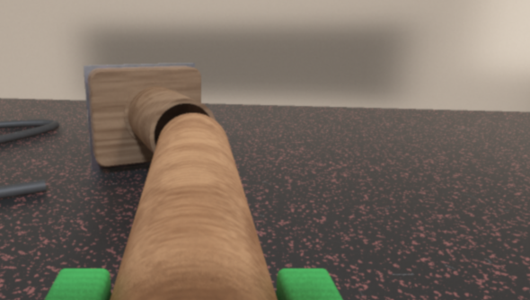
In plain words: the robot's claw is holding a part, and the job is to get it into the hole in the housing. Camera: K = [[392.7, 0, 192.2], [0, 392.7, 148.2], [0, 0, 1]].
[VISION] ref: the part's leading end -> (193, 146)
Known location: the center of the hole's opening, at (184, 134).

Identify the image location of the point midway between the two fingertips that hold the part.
(193, 294)
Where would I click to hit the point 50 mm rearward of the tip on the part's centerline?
(193, 204)
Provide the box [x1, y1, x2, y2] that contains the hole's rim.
[154, 103, 213, 164]
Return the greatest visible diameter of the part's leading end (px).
59 px
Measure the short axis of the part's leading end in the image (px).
56 px
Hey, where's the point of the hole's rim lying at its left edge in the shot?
(153, 136)
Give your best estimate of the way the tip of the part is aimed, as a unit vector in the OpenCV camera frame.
[0.00, -0.30, 0.95]
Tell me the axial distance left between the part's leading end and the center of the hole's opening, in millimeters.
19 mm
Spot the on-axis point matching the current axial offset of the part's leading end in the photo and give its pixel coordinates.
(200, 145)
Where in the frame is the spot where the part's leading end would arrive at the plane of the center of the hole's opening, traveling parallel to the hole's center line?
(177, 135)
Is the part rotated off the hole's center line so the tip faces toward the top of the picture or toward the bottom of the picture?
up
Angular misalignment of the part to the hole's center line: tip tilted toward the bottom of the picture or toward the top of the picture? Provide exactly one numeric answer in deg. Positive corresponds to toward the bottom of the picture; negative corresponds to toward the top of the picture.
-2
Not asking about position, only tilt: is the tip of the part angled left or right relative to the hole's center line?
right
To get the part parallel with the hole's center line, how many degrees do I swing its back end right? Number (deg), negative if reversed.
19
